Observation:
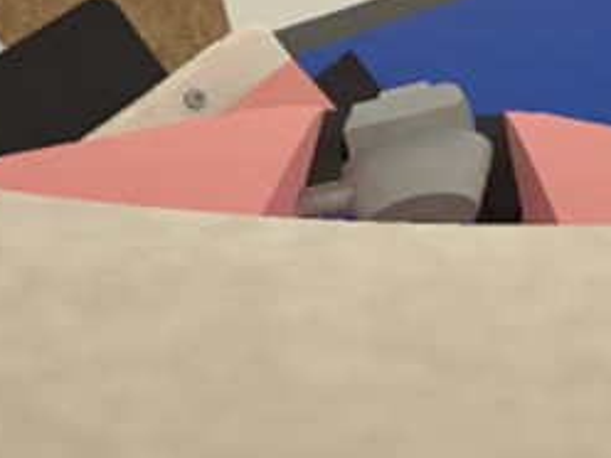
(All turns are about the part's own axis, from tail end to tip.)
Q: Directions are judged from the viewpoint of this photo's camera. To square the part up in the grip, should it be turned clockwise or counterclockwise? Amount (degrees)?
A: Clockwise, 15°

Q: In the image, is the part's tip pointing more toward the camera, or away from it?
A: Away

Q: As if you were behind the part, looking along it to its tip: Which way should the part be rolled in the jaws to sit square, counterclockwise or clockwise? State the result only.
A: Clockwise

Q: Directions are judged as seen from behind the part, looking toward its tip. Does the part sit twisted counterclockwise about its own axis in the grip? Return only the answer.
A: Yes

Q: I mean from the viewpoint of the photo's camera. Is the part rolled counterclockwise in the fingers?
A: Yes
